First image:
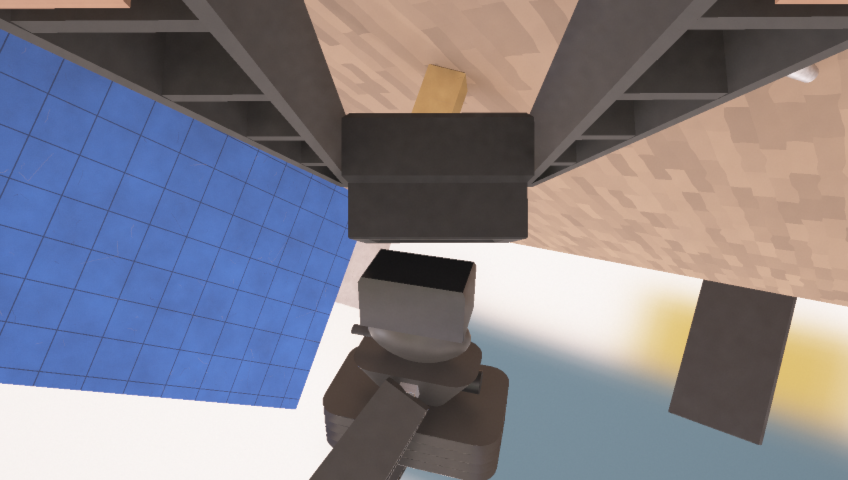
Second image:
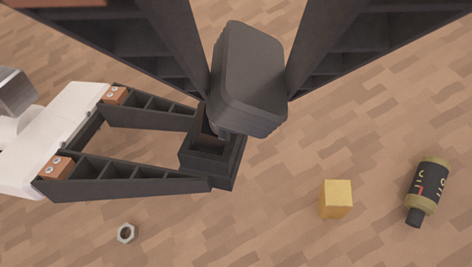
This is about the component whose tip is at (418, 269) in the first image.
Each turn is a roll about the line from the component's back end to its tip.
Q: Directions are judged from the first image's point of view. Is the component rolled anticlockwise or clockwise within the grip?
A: Anticlockwise
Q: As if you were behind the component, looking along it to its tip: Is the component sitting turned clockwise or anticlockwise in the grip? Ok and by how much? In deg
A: 2° clockwise
